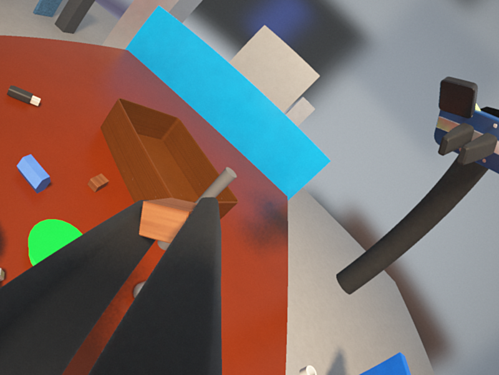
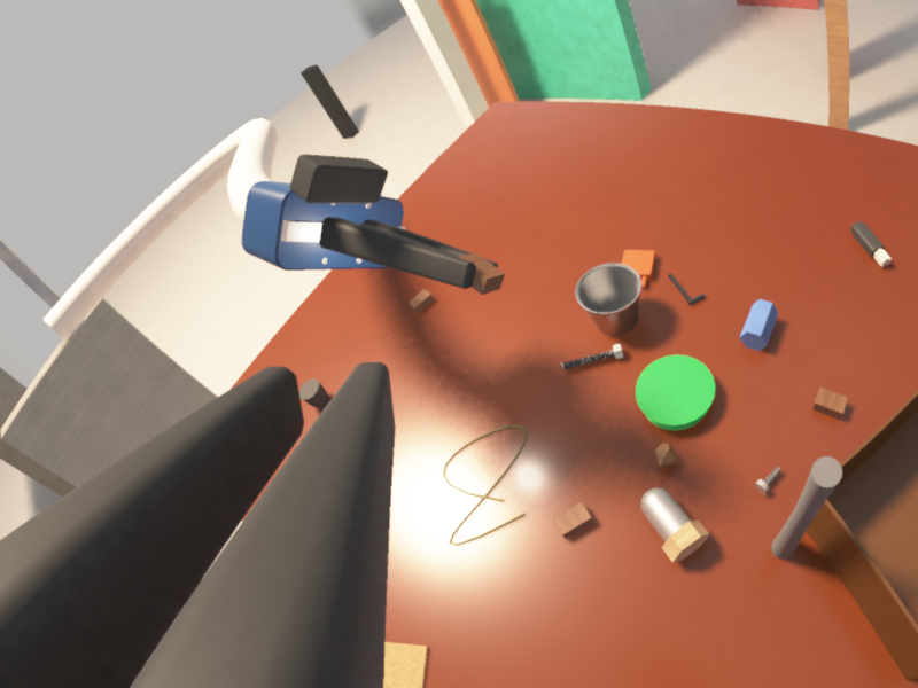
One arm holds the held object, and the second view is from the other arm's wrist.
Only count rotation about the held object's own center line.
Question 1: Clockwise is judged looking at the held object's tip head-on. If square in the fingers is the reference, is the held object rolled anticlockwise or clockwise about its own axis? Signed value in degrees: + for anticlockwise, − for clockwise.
14
